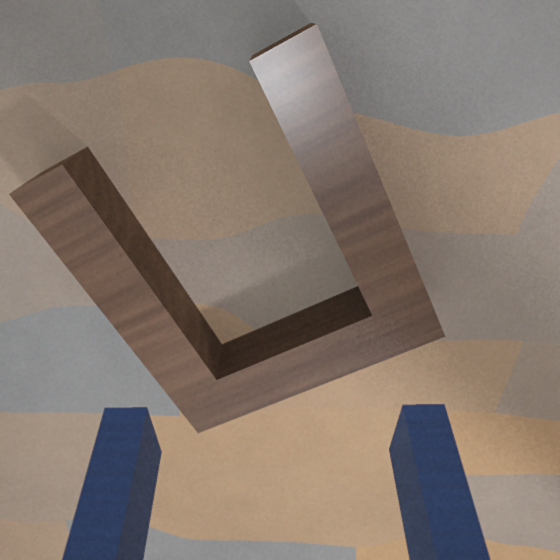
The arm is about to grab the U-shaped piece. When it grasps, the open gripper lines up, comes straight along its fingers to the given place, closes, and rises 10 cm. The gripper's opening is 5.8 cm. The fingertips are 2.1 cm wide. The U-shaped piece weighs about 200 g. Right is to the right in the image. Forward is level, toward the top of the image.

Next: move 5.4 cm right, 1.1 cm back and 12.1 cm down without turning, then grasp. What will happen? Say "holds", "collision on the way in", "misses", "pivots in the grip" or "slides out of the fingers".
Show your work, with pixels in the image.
Open fingertips: (327, 256) and (451, 255)
Their height above the table: 2.0 cm
Way in: clear.
The fingers overlap it by 1.5 cm from their tips.
Width at the pads: 4.0 cm
Once gripped, the pads press on it head-on.
Weight: about 200 g
Center of mass: (259, 278)
The pads can hold that.
Answer: holds
